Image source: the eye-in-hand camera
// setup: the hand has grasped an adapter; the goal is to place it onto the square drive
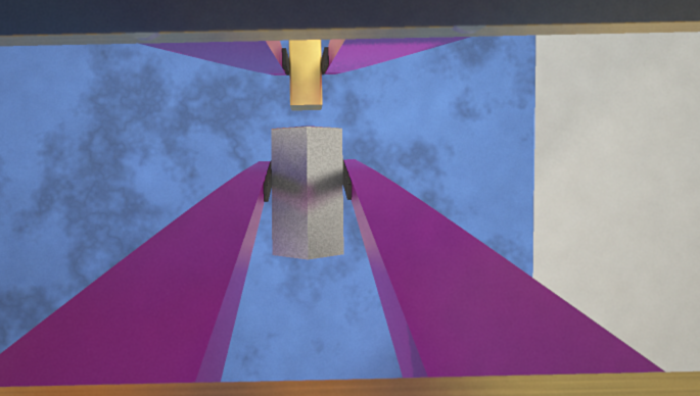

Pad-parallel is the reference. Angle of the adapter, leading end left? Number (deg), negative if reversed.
-1
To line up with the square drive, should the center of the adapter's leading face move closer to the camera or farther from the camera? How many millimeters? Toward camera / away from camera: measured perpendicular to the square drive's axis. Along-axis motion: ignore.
Can't tell exactly from this view: probably between 2.0 mm farther and 12.0 mm farther. A closer look or another angle would help.
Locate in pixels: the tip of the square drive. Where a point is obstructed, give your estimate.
(306, 107)
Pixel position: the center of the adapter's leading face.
(306, 130)
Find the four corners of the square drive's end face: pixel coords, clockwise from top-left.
(289, 105), (322, 104), (321, 110), (291, 110)
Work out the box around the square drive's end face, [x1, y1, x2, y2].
[289, 104, 322, 110]
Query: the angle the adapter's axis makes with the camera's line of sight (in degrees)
83 degrees
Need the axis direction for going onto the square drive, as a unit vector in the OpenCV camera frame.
[-0.02, -1.00, 0.03]
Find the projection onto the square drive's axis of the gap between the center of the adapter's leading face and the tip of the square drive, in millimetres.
9.8 mm
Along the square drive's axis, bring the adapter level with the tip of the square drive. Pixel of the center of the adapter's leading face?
(306, 105)
